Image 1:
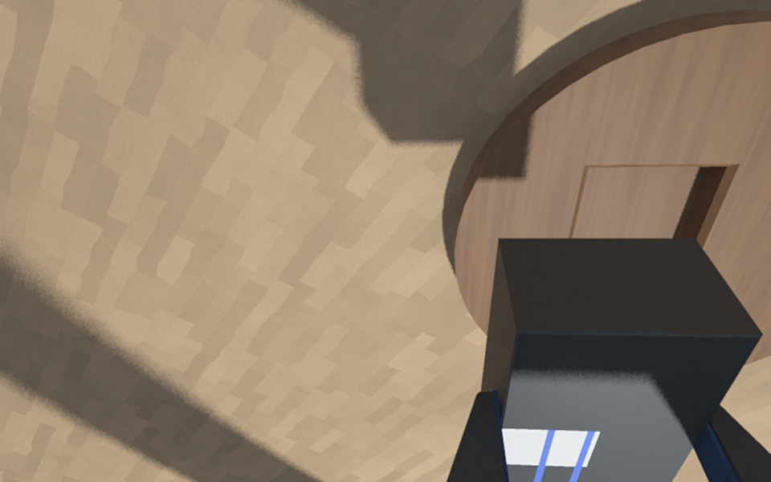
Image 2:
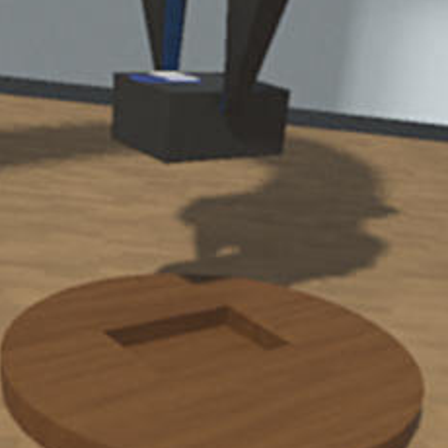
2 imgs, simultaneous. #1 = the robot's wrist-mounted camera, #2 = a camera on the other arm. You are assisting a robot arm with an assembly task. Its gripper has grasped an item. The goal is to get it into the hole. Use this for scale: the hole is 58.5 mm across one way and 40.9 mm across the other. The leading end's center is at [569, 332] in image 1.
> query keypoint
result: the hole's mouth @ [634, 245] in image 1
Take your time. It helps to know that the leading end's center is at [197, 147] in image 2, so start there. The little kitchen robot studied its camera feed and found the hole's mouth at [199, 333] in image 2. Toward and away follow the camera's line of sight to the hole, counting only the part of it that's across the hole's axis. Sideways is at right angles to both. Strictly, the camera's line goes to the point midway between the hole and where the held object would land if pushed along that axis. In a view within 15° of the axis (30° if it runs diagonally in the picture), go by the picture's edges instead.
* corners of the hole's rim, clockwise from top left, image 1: [590, 170], [730, 169], [671, 307], [558, 305]
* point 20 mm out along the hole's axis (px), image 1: [656, 286]
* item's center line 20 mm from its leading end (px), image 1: [593, 411]
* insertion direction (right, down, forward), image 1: [0.06, -0.60, 0.80]
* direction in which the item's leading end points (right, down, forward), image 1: [0.06, -0.60, 0.79]
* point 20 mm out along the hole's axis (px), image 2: [204, 283]
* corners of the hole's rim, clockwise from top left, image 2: [102, 326], [227, 300], [294, 340], [165, 374]
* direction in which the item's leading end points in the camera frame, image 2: [-0.11, 0.87, 0.48]
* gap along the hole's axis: 57.7 mm
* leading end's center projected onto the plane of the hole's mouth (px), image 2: [186, 288]
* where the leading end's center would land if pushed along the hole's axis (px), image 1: [527, 193]
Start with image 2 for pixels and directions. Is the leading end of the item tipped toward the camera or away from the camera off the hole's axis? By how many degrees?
0.0°
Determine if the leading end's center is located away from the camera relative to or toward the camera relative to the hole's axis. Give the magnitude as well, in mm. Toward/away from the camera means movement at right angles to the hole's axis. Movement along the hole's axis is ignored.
away, 43.2 mm
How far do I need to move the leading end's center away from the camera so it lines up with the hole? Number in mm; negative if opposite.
-43.2
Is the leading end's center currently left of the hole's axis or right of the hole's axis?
left
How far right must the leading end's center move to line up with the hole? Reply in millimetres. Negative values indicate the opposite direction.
6.8
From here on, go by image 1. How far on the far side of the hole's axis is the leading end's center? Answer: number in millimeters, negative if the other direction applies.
-36.7
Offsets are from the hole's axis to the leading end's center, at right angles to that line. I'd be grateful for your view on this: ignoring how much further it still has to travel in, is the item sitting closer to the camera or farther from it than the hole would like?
closer
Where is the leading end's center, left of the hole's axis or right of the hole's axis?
left
